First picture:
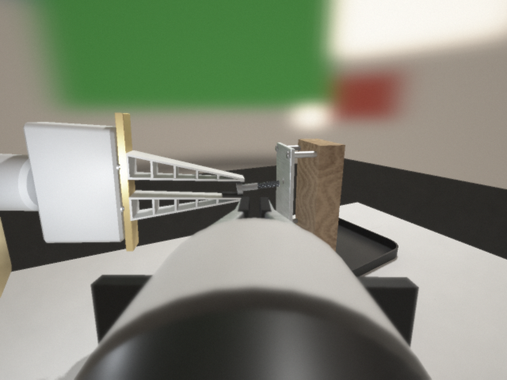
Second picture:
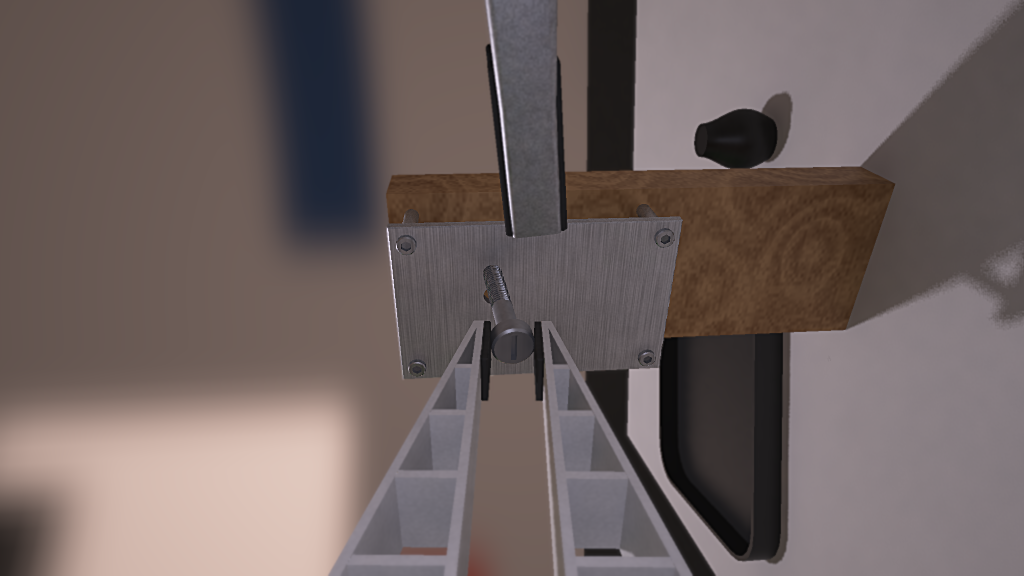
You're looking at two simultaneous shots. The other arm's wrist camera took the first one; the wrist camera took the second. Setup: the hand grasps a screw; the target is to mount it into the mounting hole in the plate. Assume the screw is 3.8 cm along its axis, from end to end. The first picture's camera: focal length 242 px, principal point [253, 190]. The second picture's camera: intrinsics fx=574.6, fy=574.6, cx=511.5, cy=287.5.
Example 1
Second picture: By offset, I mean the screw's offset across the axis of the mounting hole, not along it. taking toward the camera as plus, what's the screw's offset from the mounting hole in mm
+11.7 mm
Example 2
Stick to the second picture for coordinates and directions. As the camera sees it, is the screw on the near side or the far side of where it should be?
the near side
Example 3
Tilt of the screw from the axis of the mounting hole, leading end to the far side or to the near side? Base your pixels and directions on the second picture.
near side
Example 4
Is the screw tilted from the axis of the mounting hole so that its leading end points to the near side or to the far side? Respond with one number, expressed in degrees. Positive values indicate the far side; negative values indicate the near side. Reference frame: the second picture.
-4
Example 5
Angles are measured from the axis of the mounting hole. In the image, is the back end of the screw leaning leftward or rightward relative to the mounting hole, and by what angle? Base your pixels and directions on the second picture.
Rightward, 5°
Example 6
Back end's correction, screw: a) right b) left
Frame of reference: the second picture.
b
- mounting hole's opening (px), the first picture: [283, 180]
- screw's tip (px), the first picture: [279, 183]
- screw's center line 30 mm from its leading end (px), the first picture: [245, 187]
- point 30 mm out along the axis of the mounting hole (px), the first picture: [251, 181]
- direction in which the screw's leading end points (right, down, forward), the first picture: [0.99, -0.12, 0.01]
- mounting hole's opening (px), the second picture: [493, 295]
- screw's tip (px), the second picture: [492, 272]
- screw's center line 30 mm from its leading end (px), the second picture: [508, 329]
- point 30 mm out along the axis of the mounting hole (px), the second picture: [499, 348]
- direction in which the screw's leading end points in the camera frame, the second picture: [-0.18, -0.53, 0.83]
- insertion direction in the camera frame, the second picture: [-0.08, -0.48, 0.87]
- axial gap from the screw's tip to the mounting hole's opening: 6.0 mm
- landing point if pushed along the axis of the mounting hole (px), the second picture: [491, 263]
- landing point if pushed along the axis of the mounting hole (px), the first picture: [286, 183]
